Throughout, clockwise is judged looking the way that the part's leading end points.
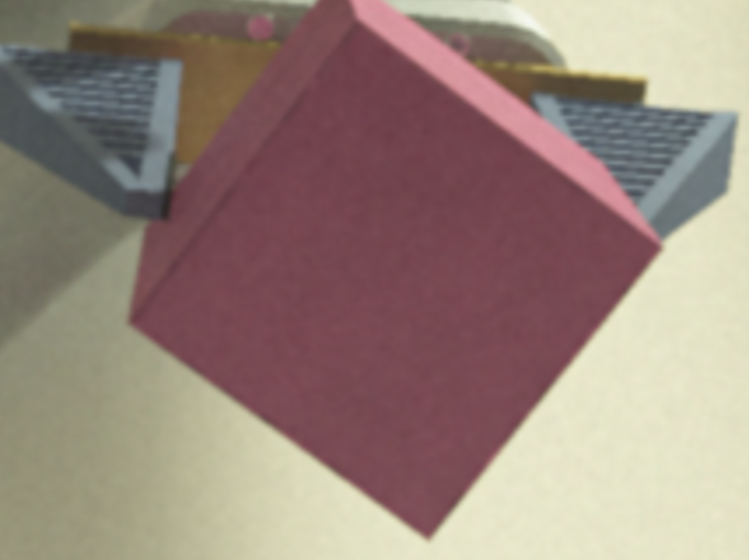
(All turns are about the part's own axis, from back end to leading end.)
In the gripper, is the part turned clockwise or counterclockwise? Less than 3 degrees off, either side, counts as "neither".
Counterclockwise
